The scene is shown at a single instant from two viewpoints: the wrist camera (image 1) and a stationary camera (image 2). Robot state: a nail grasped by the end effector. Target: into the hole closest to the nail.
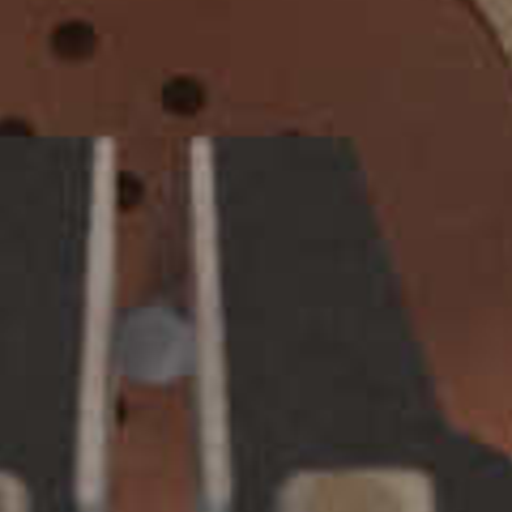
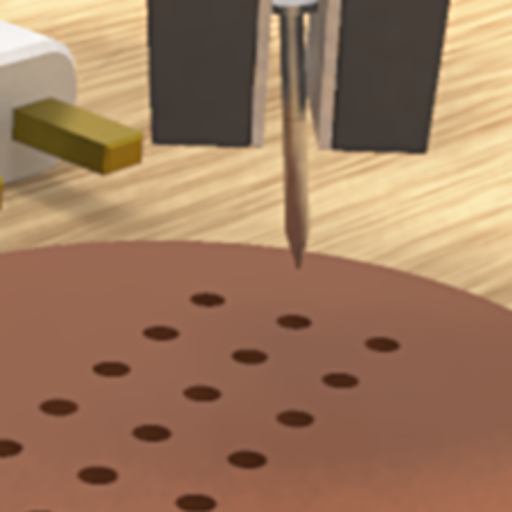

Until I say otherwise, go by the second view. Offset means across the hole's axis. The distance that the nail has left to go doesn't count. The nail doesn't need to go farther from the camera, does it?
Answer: Yes, it does.

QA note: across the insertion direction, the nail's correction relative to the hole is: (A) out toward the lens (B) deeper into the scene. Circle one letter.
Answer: B

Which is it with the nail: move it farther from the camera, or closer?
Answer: Move it farther from the camera, 2.4 mm.

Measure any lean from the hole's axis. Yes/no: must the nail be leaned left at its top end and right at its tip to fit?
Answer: no

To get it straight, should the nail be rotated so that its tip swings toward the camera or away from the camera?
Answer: Away from the camera

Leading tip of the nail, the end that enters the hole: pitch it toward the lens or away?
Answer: Away
